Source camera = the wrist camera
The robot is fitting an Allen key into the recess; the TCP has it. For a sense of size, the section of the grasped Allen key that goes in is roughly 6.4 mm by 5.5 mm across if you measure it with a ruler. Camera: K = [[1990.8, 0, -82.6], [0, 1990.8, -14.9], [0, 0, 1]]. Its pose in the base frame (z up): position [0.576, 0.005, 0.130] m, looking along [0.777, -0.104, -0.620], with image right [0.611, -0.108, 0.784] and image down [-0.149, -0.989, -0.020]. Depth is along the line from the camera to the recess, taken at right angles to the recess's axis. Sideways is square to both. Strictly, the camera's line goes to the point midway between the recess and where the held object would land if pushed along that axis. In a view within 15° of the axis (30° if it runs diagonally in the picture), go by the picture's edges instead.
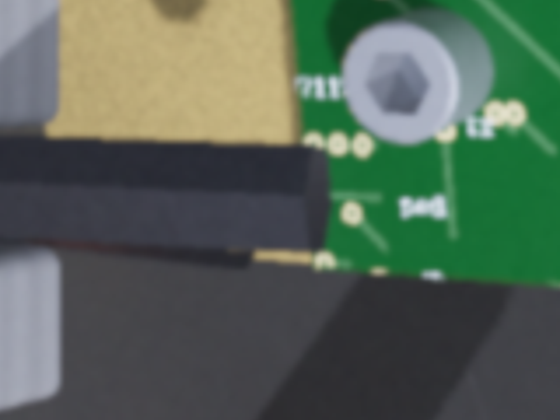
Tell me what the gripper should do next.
Swing the Allen key's back end 10° toward the bottom of the picture and 20° away from the viewer, pivoting on its tip. Shift the Allen key 6 mm toward the top of the picture and 10 mm toward the viewer. Then slide it straight in.

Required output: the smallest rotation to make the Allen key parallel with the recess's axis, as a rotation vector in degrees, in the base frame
[0, -14, 17]

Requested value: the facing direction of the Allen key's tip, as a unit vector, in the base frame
[0.92, -0.30, -0.24]

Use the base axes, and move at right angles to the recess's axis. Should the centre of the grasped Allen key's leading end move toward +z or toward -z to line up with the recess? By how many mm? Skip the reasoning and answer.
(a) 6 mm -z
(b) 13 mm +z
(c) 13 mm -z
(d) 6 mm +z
d

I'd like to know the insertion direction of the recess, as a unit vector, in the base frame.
[1.00, 0.00, 0.00]

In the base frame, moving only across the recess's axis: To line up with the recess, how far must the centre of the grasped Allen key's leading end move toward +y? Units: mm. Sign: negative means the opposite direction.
+9
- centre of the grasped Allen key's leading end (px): (230, 236)
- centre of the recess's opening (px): (396, 83)
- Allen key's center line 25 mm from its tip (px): (138, 220)

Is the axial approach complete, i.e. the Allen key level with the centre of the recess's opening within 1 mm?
no
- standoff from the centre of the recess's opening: 21 mm
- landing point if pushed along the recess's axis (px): (341, 180)
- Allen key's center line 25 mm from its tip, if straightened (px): (67, 318)
